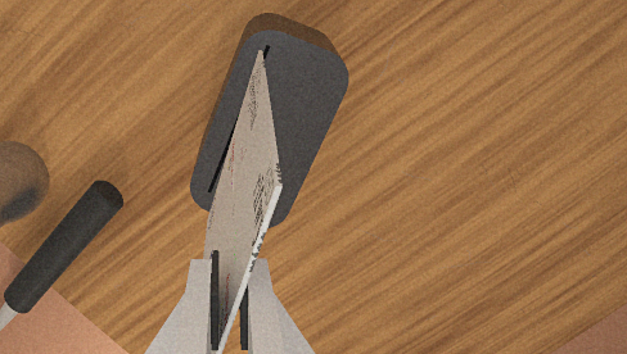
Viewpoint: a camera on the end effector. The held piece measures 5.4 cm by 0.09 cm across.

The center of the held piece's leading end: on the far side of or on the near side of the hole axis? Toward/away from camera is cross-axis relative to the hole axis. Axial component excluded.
Near side

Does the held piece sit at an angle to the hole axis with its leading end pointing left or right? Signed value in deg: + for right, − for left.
-2

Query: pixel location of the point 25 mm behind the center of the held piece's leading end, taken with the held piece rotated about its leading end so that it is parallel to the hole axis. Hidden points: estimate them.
(228, 174)

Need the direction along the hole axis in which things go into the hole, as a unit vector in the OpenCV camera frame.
[0.05, -0.52, 0.85]

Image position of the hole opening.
(237, 122)

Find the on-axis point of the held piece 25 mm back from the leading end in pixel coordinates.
(231, 175)

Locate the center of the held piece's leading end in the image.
(233, 139)

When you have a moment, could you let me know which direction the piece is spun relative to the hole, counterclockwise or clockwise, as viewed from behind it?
Counterclockwise

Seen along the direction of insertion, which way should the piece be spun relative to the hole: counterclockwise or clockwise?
It should be spun clockwise.

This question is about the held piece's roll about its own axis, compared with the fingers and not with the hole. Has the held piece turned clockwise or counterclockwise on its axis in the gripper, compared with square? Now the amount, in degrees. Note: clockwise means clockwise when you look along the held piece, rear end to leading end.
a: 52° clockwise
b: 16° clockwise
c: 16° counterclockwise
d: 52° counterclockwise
b

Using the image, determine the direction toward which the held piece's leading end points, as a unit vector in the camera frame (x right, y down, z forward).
[0.02, -0.53, 0.85]

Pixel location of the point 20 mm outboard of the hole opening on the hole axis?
(234, 143)

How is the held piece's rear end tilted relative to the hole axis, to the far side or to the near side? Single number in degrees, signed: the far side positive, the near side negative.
0

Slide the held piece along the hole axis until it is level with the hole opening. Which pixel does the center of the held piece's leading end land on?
(236, 113)
